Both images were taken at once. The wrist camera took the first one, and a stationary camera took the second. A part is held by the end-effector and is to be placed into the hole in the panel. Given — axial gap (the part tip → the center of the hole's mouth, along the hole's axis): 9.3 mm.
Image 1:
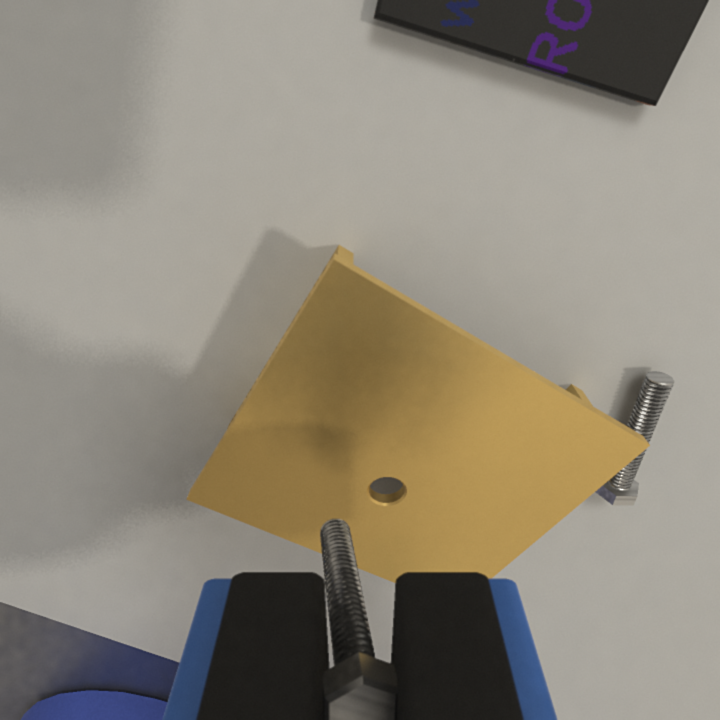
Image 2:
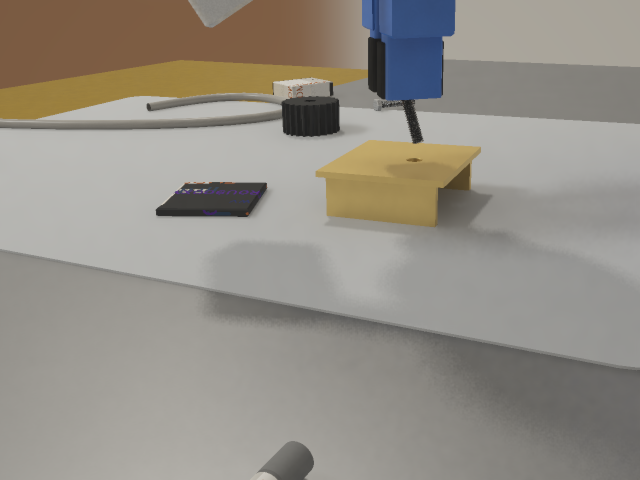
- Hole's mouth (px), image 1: (386, 491)
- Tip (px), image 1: (334, 530)
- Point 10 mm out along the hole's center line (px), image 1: (389, 537)
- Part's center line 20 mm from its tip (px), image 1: (349, 629)
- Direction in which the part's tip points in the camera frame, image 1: [-0.14, -0.28, 0.95]
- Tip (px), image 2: (418, 142)
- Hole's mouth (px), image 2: (414, 159)
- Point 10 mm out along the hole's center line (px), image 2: (414, 136)
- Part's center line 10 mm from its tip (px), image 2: (411, 118)
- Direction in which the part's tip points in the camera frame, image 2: [0.29, 0.93, 0.22]
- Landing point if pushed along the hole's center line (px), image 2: (418, 164)
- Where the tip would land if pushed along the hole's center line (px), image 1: (337, 488)
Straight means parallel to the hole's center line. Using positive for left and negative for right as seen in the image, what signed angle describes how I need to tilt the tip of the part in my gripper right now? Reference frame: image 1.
-8°
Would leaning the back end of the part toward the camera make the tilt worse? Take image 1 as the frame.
Yes
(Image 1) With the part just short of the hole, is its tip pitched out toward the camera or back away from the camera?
Back away from the camera
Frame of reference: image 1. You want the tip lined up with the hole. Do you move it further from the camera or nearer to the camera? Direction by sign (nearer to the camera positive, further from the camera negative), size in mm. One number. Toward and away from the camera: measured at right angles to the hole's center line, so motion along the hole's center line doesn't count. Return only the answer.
-0.8
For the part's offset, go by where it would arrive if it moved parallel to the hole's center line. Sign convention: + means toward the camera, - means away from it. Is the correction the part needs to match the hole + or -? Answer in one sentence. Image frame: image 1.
The correction is -.
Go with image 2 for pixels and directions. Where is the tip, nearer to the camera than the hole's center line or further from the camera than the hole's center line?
Nearer
